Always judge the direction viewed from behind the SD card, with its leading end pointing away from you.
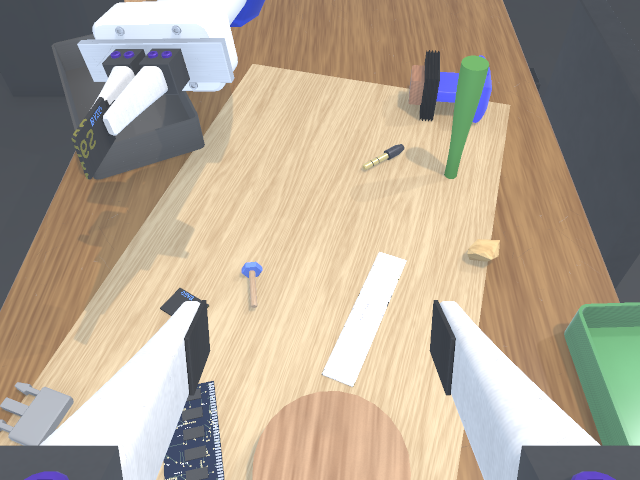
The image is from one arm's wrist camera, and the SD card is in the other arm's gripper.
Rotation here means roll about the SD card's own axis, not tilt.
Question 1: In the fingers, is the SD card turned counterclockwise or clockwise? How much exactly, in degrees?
Counterclockwise, 8°
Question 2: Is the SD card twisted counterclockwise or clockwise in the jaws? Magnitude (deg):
Counterclockwise, 8°
